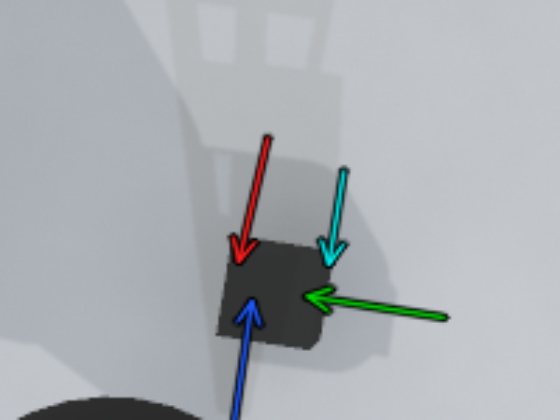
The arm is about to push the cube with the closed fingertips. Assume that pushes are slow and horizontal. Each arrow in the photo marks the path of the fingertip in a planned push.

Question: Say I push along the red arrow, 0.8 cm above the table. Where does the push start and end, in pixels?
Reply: From (267, 137) to (239, 261)

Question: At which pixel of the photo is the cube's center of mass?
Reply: (277, 291)

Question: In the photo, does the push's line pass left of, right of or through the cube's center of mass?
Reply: Left of it

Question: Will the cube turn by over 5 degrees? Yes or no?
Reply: Yes
